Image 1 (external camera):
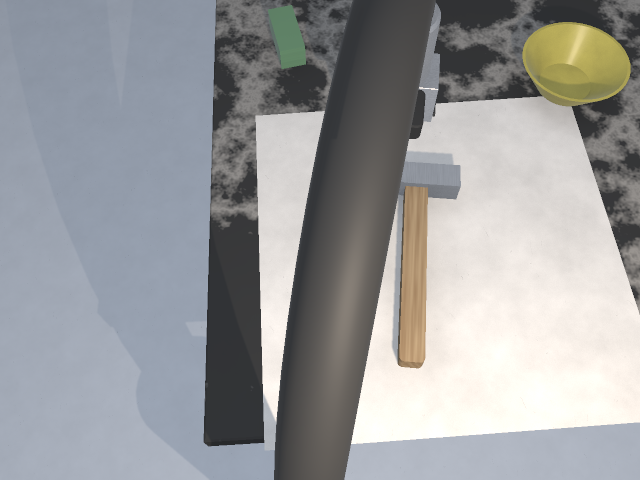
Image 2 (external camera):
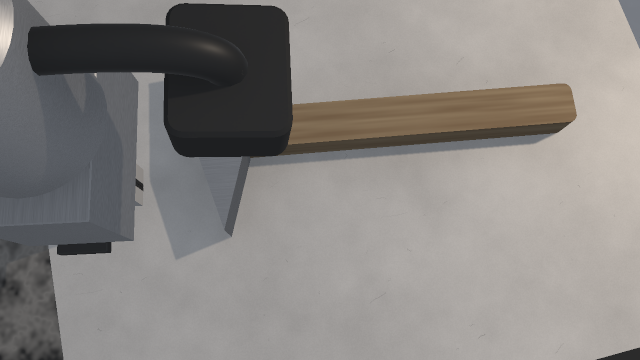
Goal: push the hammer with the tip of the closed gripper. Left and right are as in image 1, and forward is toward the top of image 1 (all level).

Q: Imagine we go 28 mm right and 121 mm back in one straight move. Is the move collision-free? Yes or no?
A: No
